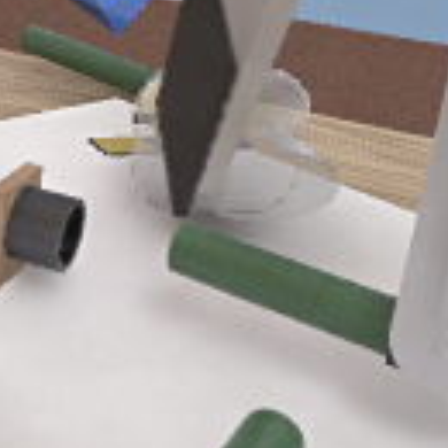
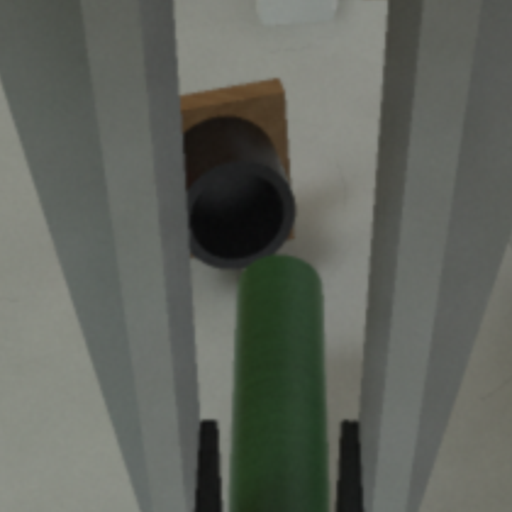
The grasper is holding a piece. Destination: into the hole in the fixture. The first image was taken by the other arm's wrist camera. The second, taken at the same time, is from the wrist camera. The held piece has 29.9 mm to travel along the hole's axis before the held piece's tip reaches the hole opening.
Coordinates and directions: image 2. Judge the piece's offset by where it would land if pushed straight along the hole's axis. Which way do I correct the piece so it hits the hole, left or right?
left
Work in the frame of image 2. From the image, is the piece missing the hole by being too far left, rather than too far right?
No
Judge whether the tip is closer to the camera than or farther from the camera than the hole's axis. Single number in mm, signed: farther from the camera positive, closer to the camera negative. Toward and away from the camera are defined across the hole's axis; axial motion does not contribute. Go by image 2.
-4.4
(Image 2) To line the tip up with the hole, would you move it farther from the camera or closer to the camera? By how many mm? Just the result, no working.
4.4 mm farther
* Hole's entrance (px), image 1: (71, 235)
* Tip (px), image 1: (180, 246)
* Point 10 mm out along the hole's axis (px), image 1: (105, 245)
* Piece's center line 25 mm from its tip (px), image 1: (269, 280)
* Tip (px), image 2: (279, 292)
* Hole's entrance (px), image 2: (237, 217)
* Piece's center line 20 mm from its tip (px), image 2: (279, 374)
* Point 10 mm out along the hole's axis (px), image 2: (248, 249)
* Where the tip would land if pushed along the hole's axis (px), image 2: (244, 191)
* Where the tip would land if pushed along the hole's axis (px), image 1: (75, 218)
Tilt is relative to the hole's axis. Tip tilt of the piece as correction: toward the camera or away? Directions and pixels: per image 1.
As correction, the tip should be tilted 11° toward the camera.
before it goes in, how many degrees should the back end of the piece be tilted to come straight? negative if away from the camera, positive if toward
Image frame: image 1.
-11°
